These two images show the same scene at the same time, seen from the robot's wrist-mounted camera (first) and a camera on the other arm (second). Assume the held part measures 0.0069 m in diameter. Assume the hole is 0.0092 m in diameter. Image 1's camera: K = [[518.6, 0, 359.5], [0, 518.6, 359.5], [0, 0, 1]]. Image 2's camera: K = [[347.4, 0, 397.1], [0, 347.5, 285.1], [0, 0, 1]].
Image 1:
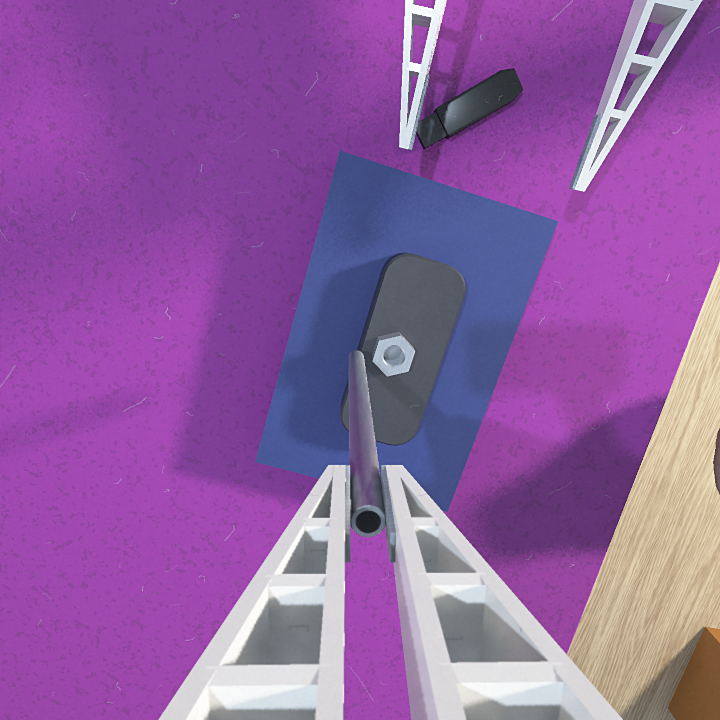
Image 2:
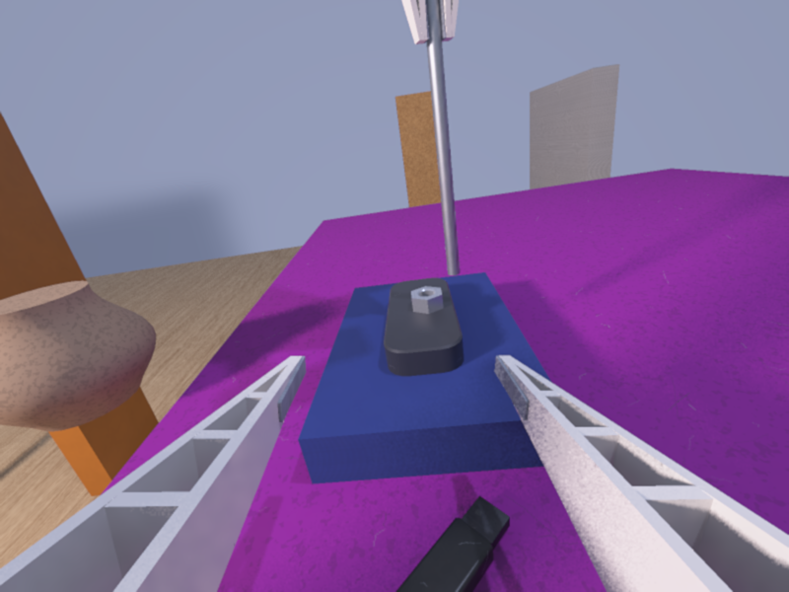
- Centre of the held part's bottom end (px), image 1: (356, 358)
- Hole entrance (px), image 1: (393, 356)
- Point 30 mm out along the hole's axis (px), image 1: (400, 375)
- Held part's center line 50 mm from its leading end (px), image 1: (358, 394)
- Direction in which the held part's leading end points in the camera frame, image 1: [-0.03, -0.25, 0.97]
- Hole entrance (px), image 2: (426, 292)
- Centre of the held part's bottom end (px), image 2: (453, 273)
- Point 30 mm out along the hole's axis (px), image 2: (420, 241)
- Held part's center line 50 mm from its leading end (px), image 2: (446, 181)
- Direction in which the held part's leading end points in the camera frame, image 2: [0.14, 0.92, 0.37]
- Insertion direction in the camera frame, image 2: [0.14, 0.92, 0.37]
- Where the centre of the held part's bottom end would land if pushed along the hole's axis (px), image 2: (455, 286)
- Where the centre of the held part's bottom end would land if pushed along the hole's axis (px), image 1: (355, 353)

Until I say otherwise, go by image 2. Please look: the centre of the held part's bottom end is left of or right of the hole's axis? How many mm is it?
Right, 17 mm

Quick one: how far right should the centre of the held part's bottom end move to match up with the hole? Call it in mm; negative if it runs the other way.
-17

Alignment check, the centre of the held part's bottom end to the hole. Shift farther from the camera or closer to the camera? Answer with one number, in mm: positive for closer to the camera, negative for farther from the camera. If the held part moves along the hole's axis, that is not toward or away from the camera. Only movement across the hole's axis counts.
4

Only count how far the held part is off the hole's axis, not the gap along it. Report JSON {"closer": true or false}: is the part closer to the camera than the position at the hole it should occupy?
{"closer": false}

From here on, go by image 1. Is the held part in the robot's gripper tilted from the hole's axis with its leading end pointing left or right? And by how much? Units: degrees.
Left, 0.1 degrees
